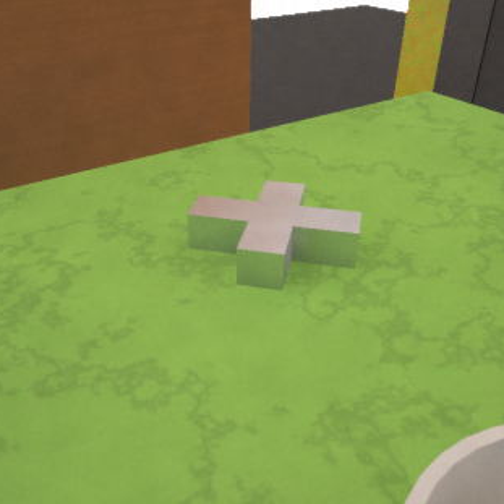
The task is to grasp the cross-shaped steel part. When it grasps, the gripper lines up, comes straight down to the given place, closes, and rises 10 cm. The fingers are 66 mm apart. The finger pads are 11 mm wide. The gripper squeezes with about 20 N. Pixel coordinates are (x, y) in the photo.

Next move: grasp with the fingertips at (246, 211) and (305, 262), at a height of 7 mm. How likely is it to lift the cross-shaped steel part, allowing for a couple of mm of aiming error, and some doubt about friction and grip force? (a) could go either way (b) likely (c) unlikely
b
